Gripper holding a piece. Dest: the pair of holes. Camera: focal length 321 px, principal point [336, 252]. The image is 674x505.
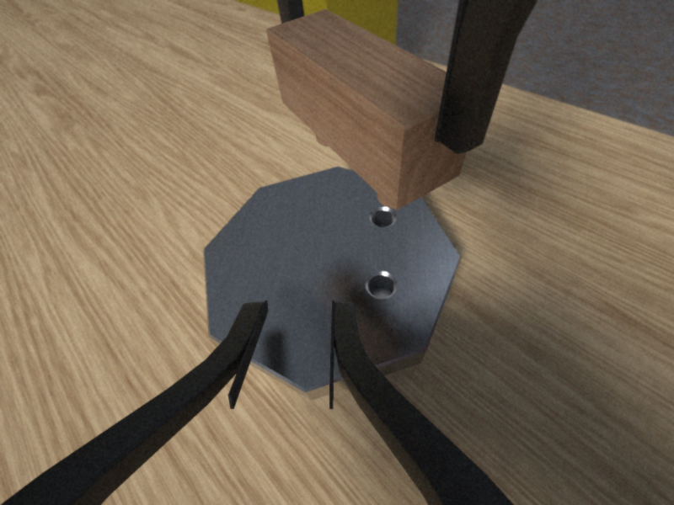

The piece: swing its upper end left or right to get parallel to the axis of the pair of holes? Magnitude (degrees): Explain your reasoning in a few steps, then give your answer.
Lower end at [359, 165]
30 mm back along its center line: [355, 54]
If it were straight, that would be at [354, 54]
The difference has a component of 0.7 px right
At about 4.66 px/mm, that's 0.7 / 4.66 = 0.2 mm
Its upper end leans asin(0.2 / 30) = 0° that way
=> 0°

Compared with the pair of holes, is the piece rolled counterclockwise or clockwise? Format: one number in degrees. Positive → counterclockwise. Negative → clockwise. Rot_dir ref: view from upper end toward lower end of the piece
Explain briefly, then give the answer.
Across its lower end, its midline runs from [347, 171] to [371, 159]
Matched to the pair of holes, that would run from [344, 165] to [374, 165]
So it's rolled about 38° counterclockwise
=> 38

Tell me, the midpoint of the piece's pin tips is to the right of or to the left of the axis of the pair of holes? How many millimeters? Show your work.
Lower end at [359, 165], pair of holes at [382, 248]
Gap along the axis ≈ 40.1 mm
Pushed straight in, it lands at [362, 246]
Its miss has a component of 19.4 px left
Scale that way ≈ 2.58 px/mm
Offset = 19.4 / 2.58 = 7.5 mm
=> left, 7.5 mm

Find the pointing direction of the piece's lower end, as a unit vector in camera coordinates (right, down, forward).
[0.08, 0.58, 0.81]
